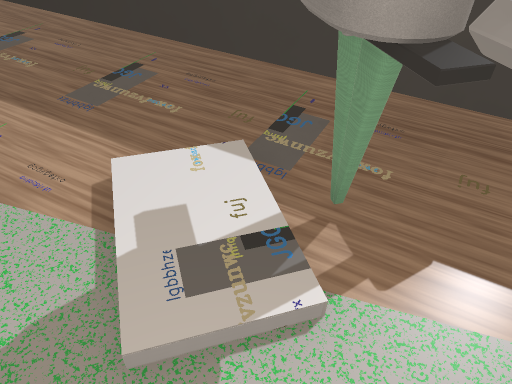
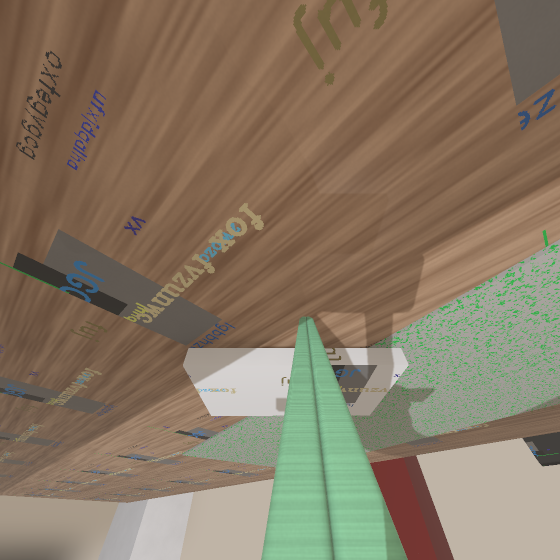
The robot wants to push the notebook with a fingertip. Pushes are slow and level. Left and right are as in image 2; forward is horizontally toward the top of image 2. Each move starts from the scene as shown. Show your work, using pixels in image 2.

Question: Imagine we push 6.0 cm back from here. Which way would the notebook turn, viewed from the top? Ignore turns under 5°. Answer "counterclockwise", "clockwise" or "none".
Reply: Center of mass: (292, 386)
Path: (305, 319) to (298, 372)
Looking along the push, its line passes 0.3 cm left of the center of mass.
That leaves almost no lever to turn it.
Answer: none

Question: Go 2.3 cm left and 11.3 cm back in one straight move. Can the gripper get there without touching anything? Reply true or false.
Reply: Path of the gripper's tip: (305, 319) to (269, 402)
Height above the table: 0.6 cm to 0.6 cm
After 3.6 cm, a finger hits the notebook at (288, 365).
Answer: false

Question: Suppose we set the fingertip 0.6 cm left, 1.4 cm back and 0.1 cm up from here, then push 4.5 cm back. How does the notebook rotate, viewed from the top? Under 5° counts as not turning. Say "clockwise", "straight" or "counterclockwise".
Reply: Center of mass: (292, 386)
Path: (293, 337) to (290, 374)
Looking along the push, its line passes 0.2 cm right of the center of mass.
That leaves almost no lever to turn it.
Answer: straight
